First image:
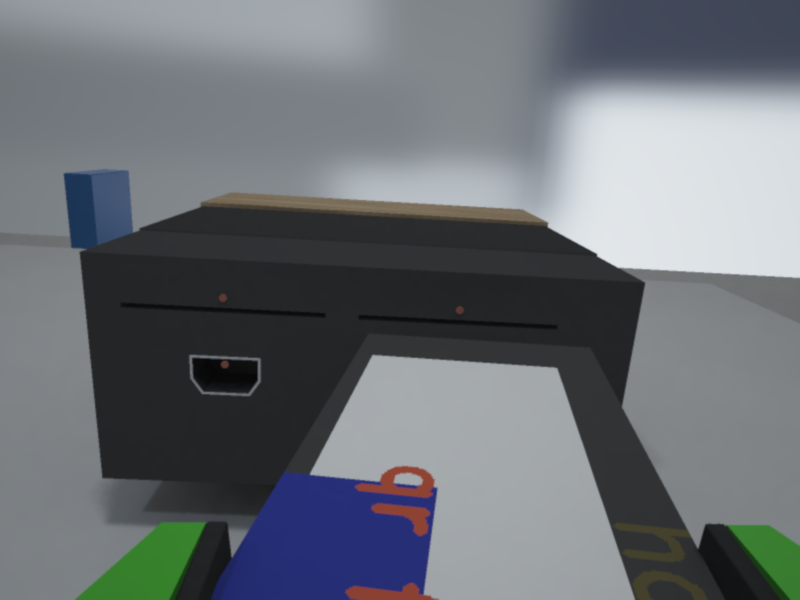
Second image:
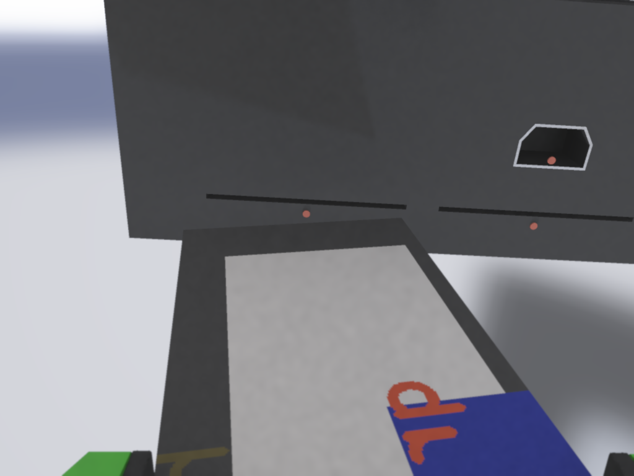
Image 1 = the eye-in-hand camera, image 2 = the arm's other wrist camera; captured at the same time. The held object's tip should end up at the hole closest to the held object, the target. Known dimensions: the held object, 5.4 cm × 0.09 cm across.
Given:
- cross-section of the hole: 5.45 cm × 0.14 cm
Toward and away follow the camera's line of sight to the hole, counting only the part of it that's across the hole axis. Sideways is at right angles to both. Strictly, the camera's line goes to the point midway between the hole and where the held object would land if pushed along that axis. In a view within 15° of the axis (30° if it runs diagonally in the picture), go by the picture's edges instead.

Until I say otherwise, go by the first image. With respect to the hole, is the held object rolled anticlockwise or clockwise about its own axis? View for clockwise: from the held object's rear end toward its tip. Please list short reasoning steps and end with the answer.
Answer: Across its tip, its midline runs from x=374, y=335 to x=583, y=348
Matched to the hole, that would run from x=374, y=331 to x=583, y=353
So it's rolled about 2° anticlockwise
Final answer: Anticlockwise
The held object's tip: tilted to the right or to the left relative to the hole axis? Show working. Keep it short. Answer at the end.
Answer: Tip at x=476, y=341
50 mm back along its center line: x=473, y=447
If it were straight, that would be at x=524, y=451
The difference has a component of 45.8 px to the left
At about 6.27 px/mm, that's 45.8 / 6.27 = 7.3 mm
Its rear end leans asin(7.3 / 50) = 8° that way, so its tip points to the right
Final answer: Right
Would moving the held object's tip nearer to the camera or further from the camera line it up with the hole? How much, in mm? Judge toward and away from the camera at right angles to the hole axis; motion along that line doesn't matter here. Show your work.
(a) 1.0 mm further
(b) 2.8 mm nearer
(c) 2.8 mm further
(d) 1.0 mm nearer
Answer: The first image: tip at x=476, y=341, hole at x=458, y=322
The second image: tip at x=295, y=224, hole at x=307, y=201
Let g be the gap along the axis, d the offset away from the first image's camera, and s the offset to the right in the first image
s ≈ 2.3 mm
In the first image it looks 6.0 mm out along the axis: 0.34 g + 0.94 d - 0.02 s = 6.0
In the second image it looks 5.8 mm out along the axis: 0.39 g - 0.84 d + 0.38 s = 5.8
Solving: g = 14.9 mm, d = 1.0 mm
Final answer: d
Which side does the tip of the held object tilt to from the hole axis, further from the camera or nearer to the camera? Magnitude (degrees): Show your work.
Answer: Tip at x=476, y=341
50 mm back along its center line: x=473, y=447
If it were straight, that would be at x=524, y=451
The difference has a component of 19.4 px nearer to the camera
At about 5.52 px/mm, that's 19.4 / 5.52 = 3.5 mm
Its rear end leans asin(3.5 / 50) = 4° that way, so its tip points further from the camera
Final answer: 4° further
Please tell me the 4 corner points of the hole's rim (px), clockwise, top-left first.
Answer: x=362, y=314, x=554, y=324, x=553, y=329, x=361, y=319
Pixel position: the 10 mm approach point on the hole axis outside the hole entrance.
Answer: x=463, y=334
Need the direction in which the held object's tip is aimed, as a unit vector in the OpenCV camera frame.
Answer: [0.14, -0.27, 0.95]
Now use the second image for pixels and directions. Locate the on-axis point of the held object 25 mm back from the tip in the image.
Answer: x=312, y=277
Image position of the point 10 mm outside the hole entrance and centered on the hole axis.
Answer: x=306, y=217
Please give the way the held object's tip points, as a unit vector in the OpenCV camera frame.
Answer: [-0.17, -0.45, 0.88]
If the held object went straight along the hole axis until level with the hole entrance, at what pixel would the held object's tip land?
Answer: x=297, y=201
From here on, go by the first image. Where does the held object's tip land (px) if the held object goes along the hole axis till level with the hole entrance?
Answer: x=468, y=322
